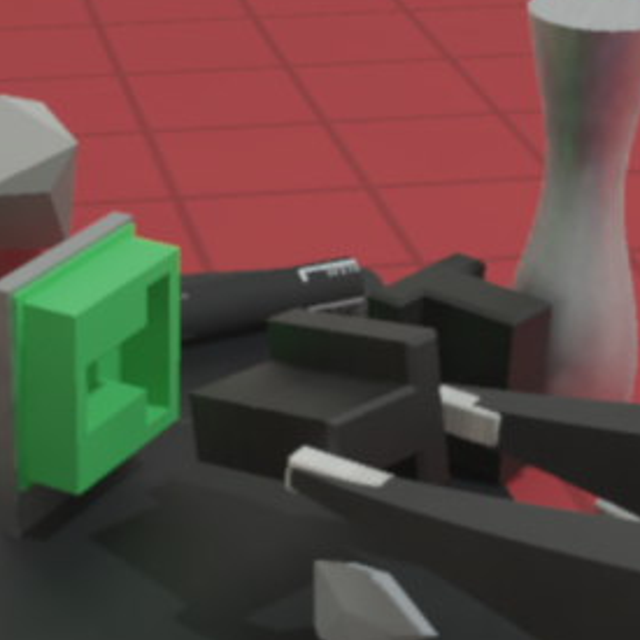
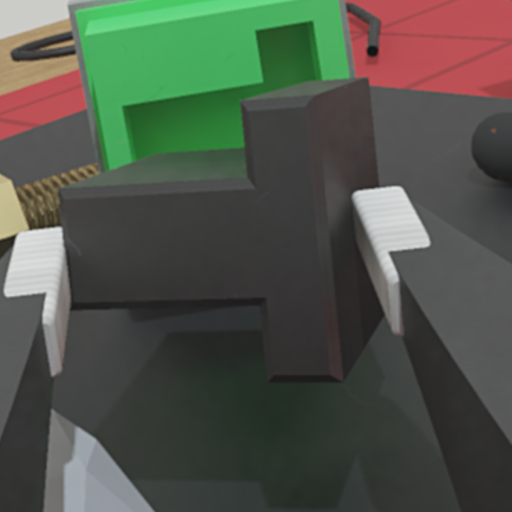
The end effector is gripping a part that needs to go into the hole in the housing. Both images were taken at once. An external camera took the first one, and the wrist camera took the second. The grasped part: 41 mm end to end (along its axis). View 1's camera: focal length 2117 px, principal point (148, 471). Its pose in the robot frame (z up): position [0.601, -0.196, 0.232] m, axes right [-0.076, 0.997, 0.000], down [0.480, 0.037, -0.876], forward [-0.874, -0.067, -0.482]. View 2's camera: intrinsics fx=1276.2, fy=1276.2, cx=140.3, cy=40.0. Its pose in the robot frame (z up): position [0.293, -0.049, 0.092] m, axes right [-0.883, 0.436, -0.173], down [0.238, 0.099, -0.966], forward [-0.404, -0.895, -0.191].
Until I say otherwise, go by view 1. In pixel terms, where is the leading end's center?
(246, 403)

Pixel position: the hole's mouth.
(129, 369)

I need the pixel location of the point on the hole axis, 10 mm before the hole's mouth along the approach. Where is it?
(169, 380)

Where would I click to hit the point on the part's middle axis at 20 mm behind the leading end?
(314, 417)

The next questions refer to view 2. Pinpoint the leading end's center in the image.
(269, 195)

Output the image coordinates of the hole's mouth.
(228, 134)

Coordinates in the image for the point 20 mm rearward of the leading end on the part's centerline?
(235, 217)

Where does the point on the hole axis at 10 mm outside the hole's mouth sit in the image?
(232, 151)

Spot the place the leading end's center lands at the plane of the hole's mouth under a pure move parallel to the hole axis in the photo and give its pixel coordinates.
(256, 146)

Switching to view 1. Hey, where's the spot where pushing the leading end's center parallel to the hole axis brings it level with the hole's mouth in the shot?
(139, 374)

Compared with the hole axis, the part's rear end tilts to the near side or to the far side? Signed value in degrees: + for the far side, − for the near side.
-20

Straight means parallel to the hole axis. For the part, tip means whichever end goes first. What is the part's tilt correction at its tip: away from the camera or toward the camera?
The tip needs 20° toward the camera.

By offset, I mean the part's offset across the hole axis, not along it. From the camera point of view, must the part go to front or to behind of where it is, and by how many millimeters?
To front, 5.0 mm

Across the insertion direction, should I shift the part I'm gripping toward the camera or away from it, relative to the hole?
I should shift it toward the camera.

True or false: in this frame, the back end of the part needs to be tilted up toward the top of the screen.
False

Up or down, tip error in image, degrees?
Down 2°

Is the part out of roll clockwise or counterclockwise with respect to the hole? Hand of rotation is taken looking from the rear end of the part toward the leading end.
clockwise

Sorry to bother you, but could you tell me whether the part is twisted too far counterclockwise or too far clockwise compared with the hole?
Clockwise
